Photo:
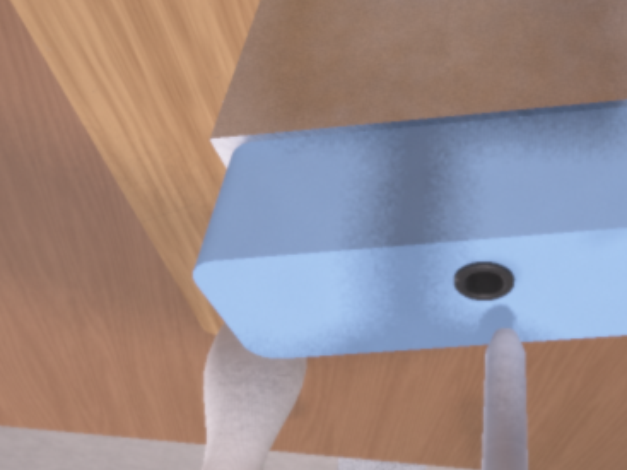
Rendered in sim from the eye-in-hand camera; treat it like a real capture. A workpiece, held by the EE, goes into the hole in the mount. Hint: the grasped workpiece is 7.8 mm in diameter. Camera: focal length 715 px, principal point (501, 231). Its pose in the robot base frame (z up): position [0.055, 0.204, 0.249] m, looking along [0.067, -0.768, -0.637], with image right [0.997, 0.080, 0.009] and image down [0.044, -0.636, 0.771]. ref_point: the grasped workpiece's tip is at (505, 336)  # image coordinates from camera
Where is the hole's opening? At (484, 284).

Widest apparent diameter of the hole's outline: 41 px
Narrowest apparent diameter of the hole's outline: 24 px
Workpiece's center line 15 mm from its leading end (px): (505, 396)
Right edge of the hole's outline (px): (504, 284)
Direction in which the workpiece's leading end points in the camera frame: [0.01, -0.63, 0.78]
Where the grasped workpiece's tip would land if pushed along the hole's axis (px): (504, 291)
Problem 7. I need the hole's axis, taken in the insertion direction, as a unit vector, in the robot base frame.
[0.00, 0.00, -1.00]
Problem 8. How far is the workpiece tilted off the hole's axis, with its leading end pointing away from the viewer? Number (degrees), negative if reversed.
11
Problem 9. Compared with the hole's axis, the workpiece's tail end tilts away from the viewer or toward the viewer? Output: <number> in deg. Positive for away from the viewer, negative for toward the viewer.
-11
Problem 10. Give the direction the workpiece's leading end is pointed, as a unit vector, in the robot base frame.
[0.03, -0.20, -0.98]
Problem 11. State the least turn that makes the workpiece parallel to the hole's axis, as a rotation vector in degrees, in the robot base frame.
[11, 2, 0]
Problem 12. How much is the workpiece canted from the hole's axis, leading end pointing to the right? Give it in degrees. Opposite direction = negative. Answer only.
1
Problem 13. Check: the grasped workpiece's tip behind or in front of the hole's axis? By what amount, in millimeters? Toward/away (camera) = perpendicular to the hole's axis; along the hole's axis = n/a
2 mm behind
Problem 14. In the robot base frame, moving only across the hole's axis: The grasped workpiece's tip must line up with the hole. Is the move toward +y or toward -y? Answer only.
+y
